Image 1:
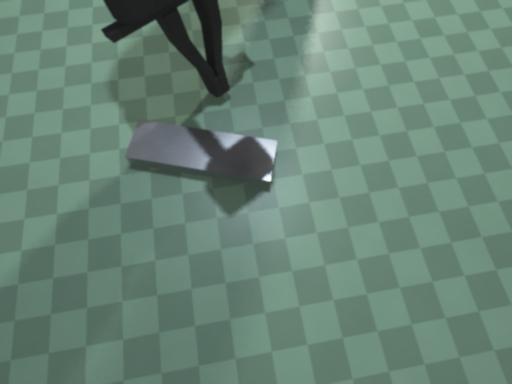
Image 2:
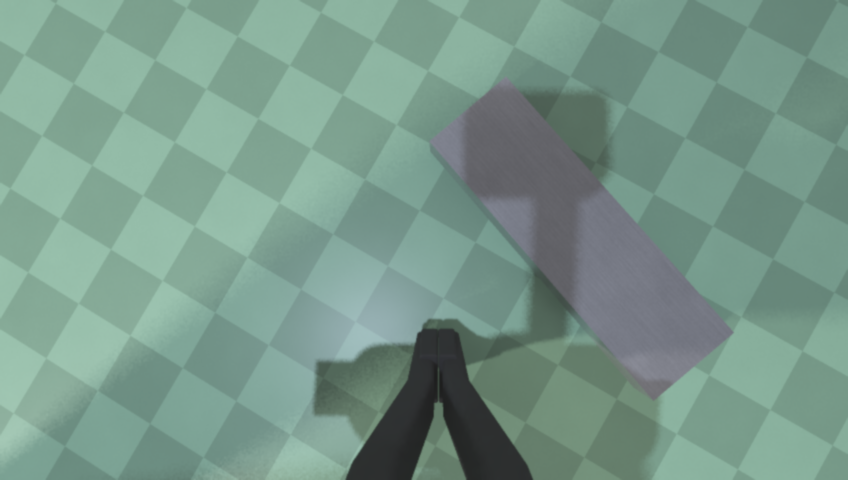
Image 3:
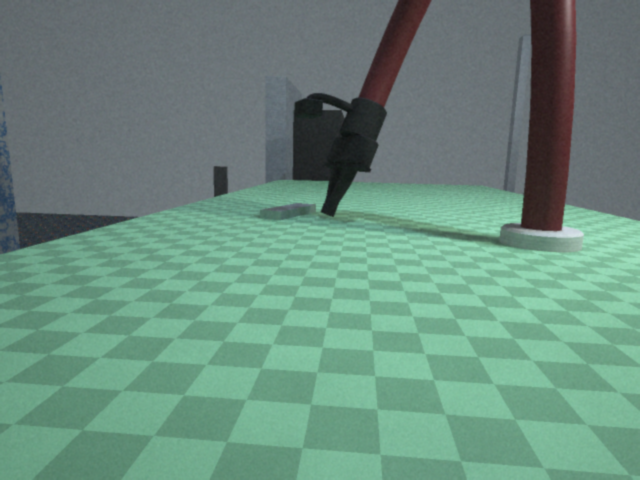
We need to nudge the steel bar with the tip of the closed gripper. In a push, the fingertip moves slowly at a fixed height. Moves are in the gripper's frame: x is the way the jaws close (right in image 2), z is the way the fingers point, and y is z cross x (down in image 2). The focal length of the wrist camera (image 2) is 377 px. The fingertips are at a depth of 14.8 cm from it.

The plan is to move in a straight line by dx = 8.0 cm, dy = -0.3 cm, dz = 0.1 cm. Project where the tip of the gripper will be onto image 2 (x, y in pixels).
(646, 341)

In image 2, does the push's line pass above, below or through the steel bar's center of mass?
Below it

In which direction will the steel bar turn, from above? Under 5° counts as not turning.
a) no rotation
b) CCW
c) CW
b
